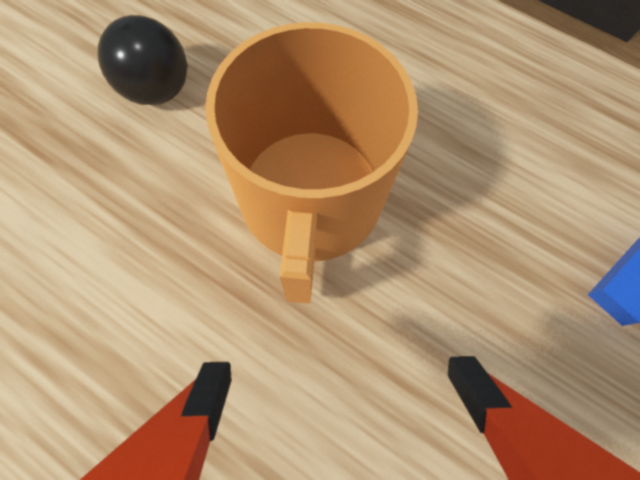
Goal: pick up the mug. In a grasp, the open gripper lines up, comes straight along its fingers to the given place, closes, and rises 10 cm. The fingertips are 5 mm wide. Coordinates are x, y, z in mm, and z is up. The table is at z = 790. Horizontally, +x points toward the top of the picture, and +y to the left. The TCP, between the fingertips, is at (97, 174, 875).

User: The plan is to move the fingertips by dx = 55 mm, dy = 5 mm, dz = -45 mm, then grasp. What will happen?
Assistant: It's held firmly, and lifts cleanly.
